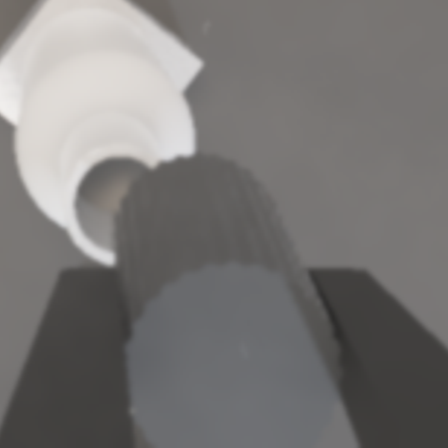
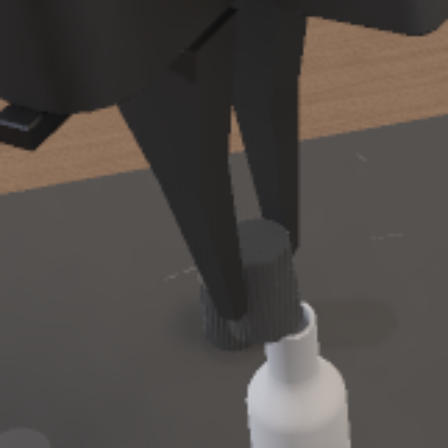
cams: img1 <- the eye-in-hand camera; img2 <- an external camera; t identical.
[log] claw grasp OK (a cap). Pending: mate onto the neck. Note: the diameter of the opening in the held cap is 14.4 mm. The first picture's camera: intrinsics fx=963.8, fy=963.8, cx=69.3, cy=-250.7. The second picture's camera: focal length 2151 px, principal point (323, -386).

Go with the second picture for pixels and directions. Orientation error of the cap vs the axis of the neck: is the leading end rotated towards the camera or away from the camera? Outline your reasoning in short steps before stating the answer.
If it were straight, the cap would be seen about 45° from end-on
It's seen about 50° from end-on
Its rear end leans 50 - 45 = 5° away from the camera, so its leading end points towards the camera
Final answer: Towards
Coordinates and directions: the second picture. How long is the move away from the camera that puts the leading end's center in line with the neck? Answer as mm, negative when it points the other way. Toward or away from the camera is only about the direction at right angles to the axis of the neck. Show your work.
The second picture: leading end at (266, 318), neck at (289, 318)
The first picture: leading end at (197, 237), neck at (120, 204)
Let g be the gap along the axis, d the offset away from the second picture's camera, and s the offset to the right in the second picture
s ≈ -5.5 mm
In the second picture it looks 0.7 mm out along the axis: 0.7 g + 0.71 d + 0.01 s = 0.7
In the first picture it looks 7.1 mm across the axis (right is positive): -0.93 d - 0.38 s = 7.1
Solving: g = 6.5 mm, d = -5.4 mm
Final answer: 5.4
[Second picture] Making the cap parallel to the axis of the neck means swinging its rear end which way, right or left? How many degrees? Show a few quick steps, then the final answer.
Leading end at (266, 318)
20 mm back along its center line: (252, 251)
If it were straight, that would be at (260, 255)
The difference has a component of 6.9 px left
At about 4.26 px/mm, that's 6.9 / 4.26 = 1.6 mm
Its rear end leans asin(1.6 / 20) = 5° that way, so its leading end points right
Final answer: Right, 5°
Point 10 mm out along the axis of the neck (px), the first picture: (127, 237)
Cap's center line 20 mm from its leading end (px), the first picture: (228, 354)
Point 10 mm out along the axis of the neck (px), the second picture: (286, 288)
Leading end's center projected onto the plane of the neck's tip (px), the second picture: (268, 338)
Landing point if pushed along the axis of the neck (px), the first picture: (187, 216)
